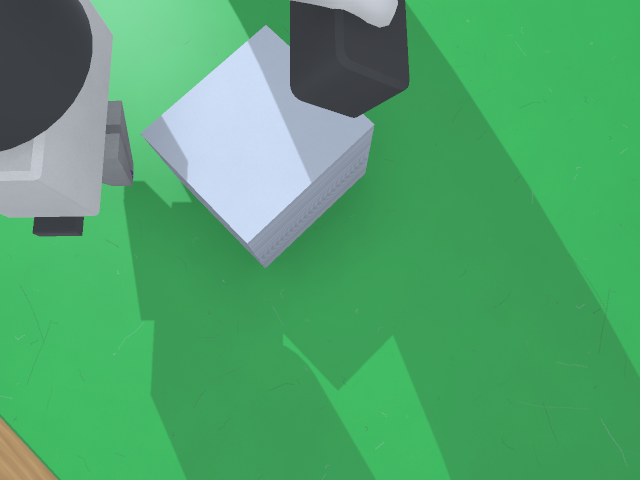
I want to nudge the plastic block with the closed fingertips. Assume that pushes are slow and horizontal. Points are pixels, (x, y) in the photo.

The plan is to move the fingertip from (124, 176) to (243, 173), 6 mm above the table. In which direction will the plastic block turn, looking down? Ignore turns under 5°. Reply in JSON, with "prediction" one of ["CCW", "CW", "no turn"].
{"prediction": "no turn"}
